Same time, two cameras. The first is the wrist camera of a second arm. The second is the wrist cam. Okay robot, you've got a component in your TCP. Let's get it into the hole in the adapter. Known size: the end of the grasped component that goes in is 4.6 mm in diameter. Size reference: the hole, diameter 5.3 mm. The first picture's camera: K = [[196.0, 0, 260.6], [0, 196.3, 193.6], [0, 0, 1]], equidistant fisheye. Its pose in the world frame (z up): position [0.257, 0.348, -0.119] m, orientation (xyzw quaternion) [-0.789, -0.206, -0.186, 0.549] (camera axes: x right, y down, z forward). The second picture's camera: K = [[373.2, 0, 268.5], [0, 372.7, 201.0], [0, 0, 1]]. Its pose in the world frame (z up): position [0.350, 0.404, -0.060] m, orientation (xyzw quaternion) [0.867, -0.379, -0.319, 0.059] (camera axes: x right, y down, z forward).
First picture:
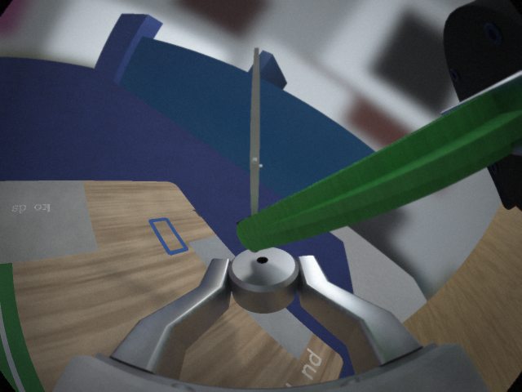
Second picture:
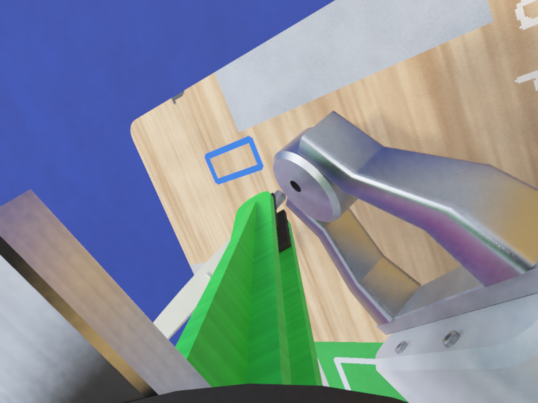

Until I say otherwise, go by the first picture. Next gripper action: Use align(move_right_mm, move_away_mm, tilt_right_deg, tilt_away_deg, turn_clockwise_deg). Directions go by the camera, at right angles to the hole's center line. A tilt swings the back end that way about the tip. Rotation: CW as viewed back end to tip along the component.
align(3.3, -2.3, -3, 7, 0)
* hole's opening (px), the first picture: (262, 260)
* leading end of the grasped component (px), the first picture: (254, 249)
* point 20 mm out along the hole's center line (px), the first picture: (261, 220)
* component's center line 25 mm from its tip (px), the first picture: (254, 200)
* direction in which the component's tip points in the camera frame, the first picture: [-0.02, 0.90, 0.43]
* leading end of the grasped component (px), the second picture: (281, 194)
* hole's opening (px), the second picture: (295, 186)
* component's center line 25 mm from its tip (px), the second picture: (236, 245)
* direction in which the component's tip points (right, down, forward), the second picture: [0.61, -0.68, 0.41]
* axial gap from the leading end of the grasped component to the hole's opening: 4.5 mm
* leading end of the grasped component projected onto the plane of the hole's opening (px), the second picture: (289, 186)
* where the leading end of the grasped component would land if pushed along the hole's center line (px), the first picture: (254, 257)
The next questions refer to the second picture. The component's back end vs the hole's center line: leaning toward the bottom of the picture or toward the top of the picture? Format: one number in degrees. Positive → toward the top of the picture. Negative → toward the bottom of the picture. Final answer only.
-6.0
